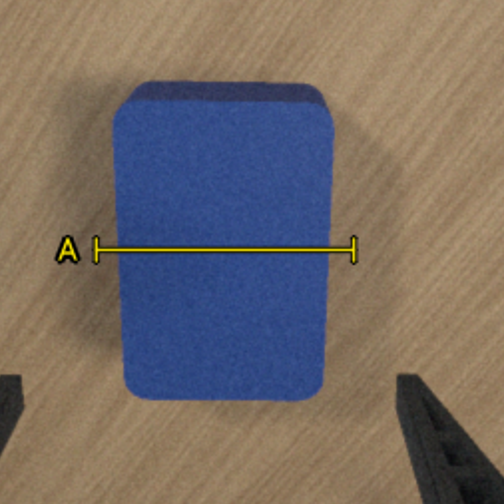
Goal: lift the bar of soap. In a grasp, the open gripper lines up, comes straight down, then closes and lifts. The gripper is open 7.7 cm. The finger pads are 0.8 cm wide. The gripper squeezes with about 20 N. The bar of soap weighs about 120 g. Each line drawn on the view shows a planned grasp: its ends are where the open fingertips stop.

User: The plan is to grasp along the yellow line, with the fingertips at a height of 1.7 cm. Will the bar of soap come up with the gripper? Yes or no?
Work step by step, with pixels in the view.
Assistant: Open fingertips: [96, 249] and [353, 249]
Way in: clear.
The fingers overlap it by 1.0 cm from their tips.
Width at the pads: 5.9 cm
Once gripped, the pads press on it head-on.
Weight: about 120 g
Center of mass: [225, 241], 0.1 cm horizontally from the middle of where it's gripped
The pads can hold that.
Answer: Yes
